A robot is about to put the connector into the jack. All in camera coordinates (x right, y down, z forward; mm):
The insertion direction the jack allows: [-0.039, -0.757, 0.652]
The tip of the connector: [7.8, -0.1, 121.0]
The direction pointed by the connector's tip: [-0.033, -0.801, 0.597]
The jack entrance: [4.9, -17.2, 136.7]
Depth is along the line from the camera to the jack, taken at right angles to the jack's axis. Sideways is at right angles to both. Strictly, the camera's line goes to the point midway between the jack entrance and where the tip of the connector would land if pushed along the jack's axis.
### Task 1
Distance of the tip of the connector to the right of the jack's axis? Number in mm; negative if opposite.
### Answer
2
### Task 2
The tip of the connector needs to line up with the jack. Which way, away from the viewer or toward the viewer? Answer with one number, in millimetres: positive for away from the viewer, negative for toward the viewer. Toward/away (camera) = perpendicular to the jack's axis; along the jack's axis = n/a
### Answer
0
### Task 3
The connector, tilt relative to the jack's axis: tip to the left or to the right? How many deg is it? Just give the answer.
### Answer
1 deg right
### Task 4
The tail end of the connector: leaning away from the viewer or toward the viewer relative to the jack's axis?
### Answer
away
